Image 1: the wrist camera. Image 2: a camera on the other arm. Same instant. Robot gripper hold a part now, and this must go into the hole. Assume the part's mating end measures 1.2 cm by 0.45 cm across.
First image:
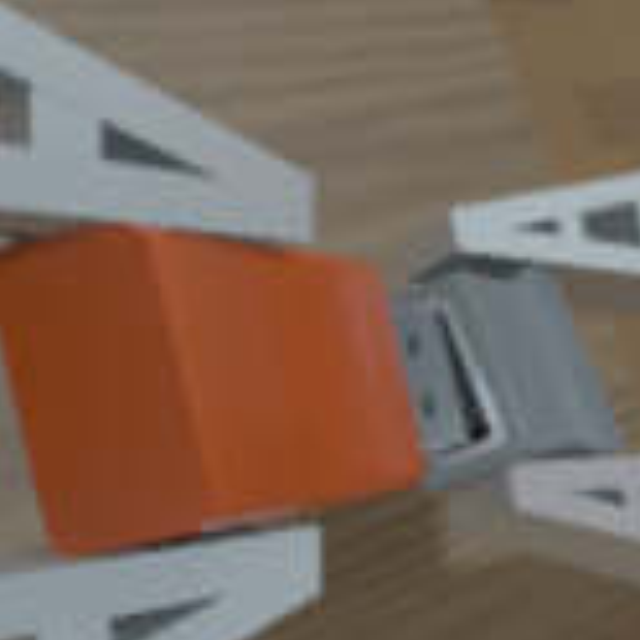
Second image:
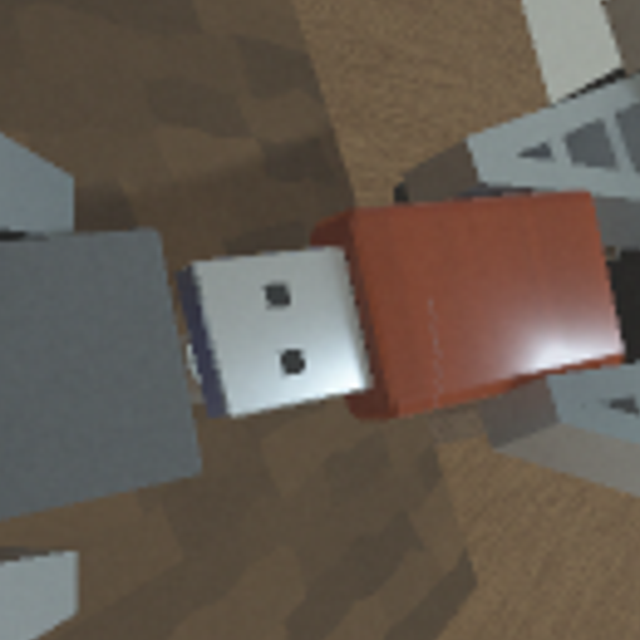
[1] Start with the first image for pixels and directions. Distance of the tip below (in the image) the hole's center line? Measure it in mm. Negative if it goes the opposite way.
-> -0.1

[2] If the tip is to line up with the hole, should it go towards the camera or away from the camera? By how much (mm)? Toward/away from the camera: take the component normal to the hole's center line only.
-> 0.0 mm

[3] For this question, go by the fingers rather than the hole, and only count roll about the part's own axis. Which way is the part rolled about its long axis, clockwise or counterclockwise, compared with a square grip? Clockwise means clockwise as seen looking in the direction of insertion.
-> counterclockwise

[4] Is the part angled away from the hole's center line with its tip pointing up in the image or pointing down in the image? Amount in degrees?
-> 1° up

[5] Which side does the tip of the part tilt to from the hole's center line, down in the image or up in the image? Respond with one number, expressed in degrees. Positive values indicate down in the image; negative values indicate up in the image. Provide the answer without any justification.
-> -1

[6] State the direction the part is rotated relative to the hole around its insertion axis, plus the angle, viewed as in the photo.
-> clockwise, 9°

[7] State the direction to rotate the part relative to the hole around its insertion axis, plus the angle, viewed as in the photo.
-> counterclockwise, 9°

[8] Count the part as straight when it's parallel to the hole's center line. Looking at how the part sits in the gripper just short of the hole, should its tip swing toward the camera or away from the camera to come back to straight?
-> Its tip should swing 2° away from the camera.

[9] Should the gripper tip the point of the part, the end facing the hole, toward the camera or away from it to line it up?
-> Away from it
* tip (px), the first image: [427, 381]
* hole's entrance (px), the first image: [440, 382]
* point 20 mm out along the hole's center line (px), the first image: [317, 381]
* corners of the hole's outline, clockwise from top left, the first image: [386, 327], [441, 307], [494, 436], [440, 457]
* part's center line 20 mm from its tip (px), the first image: [284, 384]
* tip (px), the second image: [199, 343]
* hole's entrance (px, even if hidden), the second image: [161, 348]
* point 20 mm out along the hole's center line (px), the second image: [410, 310]
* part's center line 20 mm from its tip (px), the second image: [434, 306]
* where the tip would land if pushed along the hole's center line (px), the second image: [162, 349]
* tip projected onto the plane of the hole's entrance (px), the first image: [440, 381]

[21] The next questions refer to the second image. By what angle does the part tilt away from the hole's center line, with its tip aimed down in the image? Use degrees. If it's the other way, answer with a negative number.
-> 0
